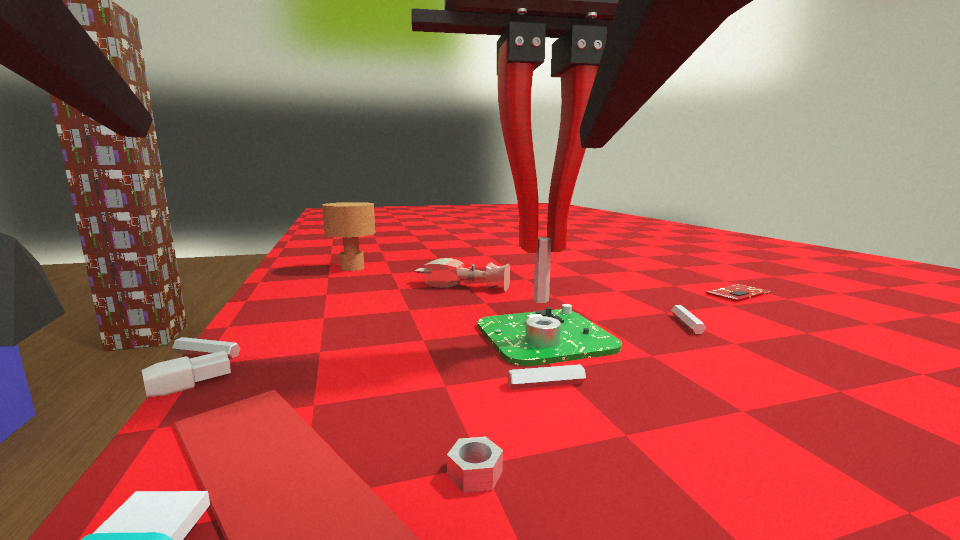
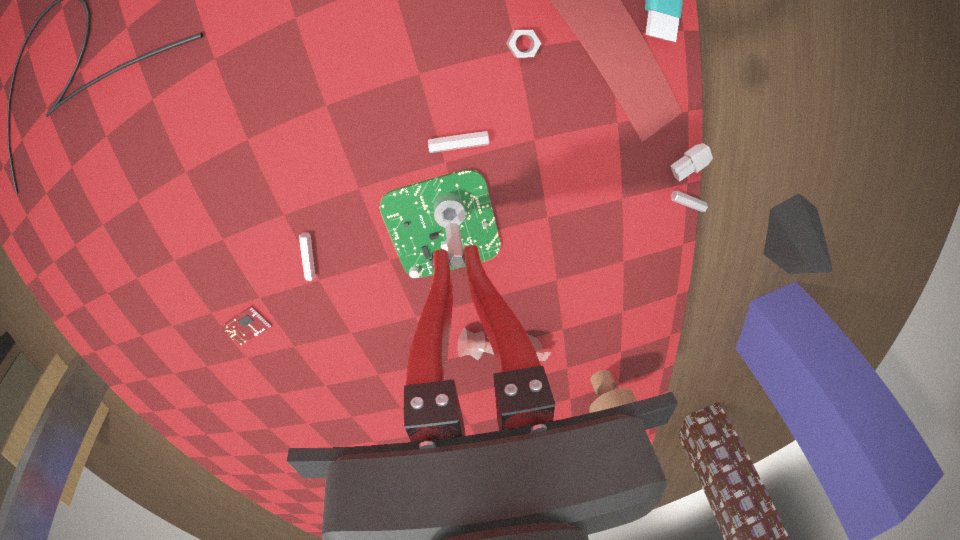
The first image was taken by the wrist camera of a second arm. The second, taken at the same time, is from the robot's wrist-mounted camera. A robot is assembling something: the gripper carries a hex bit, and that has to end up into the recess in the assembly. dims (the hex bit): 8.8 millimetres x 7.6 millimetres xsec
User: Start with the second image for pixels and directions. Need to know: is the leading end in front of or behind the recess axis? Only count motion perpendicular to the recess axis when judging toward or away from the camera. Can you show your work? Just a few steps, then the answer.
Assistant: The second image: leading end at (452,228), recess at (449,214)
The first image: leading end at (541,301), recess at (543,321)
Let g be the gap along the axis, d the offset away from the second image's camera, and s the offset to the right in the second image
s ≈ 0.6 mm
In the second image it looks 8.3 mm out along the axis: 0.46 g + 0.89 d = 8.3
In the first image it looks 11.4 mm out along the axis: 0.94 g + 0.33 d - 0.1 s = 11.4
Solving: g = 10.9 mm, d = 3.7 mm
Answer: Behind
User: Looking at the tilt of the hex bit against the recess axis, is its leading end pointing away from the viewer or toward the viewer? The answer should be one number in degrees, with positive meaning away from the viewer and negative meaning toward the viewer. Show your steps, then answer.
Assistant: If it were straight, the hex bit would be seen about 29° from end-on
It's seen about 29° from end-on
Its tail end leans 29 - 29 = 0°
Answer: 0
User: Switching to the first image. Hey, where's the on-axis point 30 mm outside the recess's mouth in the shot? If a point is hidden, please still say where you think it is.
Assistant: (545,269)
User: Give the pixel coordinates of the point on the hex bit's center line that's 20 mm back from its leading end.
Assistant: (542,266)
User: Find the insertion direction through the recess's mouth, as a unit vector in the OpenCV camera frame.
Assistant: [0.00, 0.97, 0.23]
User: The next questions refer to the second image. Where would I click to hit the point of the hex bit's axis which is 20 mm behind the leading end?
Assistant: (454,246)
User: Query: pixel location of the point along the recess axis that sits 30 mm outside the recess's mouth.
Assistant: (453,239)
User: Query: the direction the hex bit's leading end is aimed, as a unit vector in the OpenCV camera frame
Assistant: [-0.12, -0.58, 0.81]
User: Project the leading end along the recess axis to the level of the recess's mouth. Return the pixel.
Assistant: (451,219)
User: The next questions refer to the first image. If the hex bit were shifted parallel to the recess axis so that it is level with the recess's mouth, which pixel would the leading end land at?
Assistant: (540,319)
